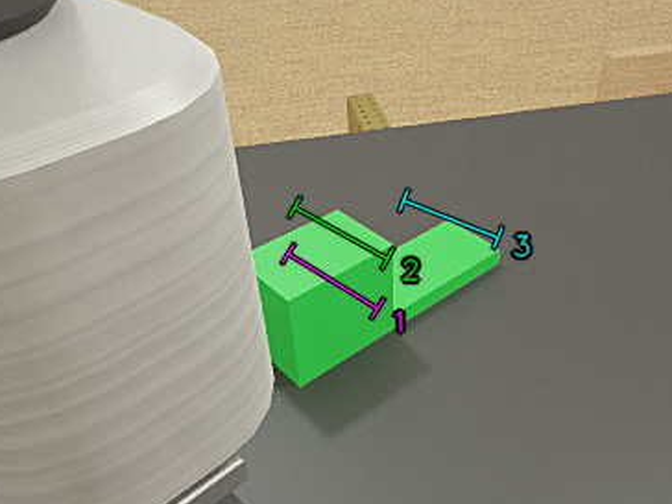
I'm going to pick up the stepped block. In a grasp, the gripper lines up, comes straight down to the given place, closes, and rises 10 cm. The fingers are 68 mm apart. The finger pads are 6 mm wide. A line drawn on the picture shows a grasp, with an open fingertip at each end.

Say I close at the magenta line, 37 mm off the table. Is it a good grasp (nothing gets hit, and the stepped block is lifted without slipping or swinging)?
Yes.
